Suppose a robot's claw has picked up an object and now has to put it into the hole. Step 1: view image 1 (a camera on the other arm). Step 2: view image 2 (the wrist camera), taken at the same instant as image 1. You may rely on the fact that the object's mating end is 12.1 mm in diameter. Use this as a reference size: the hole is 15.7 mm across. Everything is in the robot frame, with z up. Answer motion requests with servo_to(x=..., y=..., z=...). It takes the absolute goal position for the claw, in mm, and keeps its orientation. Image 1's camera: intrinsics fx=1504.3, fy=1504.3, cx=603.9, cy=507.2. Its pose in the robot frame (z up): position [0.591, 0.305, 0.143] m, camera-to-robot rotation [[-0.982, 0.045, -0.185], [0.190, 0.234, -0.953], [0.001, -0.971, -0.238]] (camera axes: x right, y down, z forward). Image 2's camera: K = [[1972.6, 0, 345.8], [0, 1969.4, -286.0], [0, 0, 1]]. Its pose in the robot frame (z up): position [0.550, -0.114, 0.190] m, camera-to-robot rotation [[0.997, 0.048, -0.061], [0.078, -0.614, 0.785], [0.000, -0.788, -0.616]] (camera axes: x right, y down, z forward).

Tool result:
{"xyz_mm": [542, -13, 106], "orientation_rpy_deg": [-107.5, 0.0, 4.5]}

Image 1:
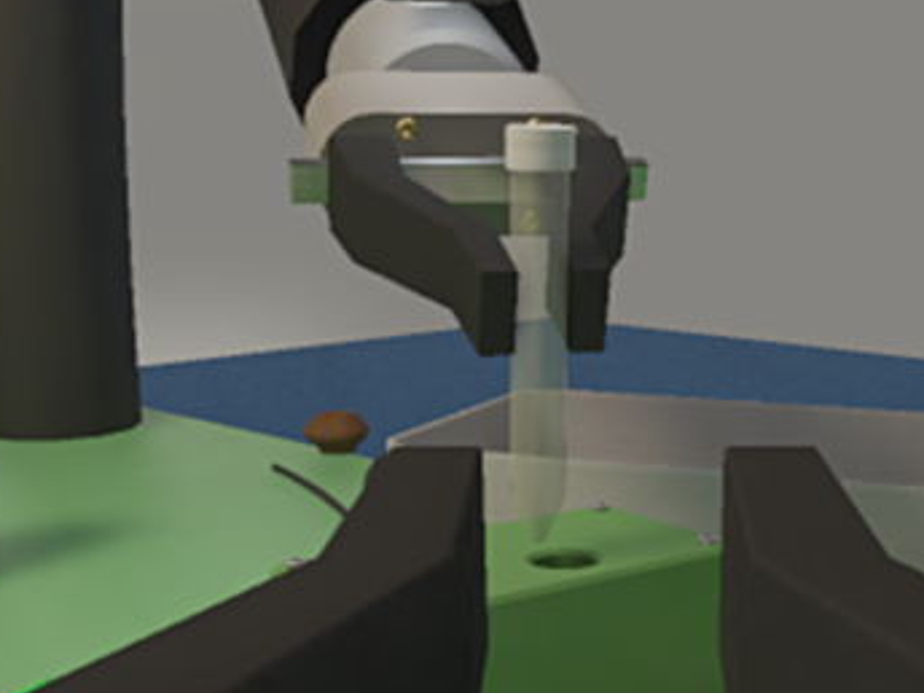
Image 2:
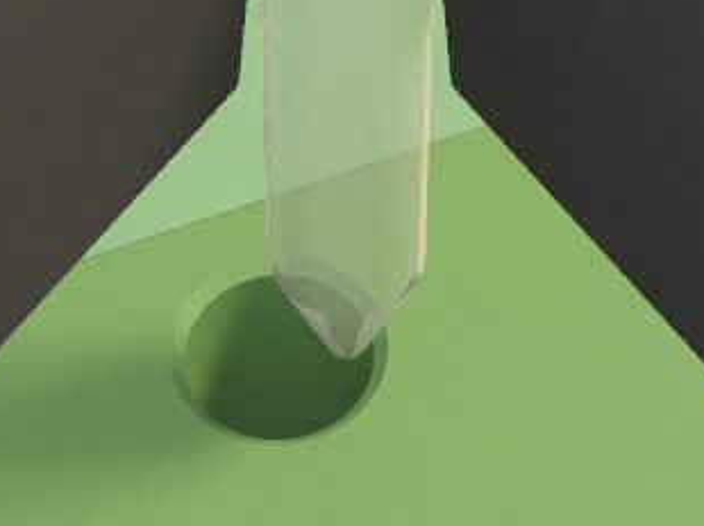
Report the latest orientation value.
[-107.5, 0.0, 4.5]
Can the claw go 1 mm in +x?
servo_to(x=543, y=-13, z=106)
